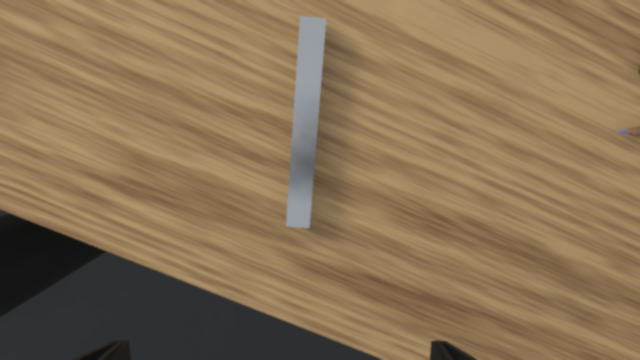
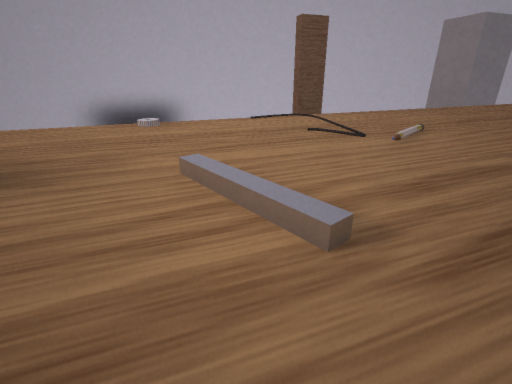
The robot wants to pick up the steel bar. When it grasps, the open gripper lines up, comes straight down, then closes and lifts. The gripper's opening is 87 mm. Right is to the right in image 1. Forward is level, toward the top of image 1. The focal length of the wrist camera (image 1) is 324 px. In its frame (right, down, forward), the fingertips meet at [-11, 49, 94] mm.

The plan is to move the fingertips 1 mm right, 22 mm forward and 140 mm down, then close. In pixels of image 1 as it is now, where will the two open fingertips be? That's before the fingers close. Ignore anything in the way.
[241, 182] and [365, 183]

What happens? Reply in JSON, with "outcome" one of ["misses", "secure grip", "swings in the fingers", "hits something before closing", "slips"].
{"outcome": "misses"}
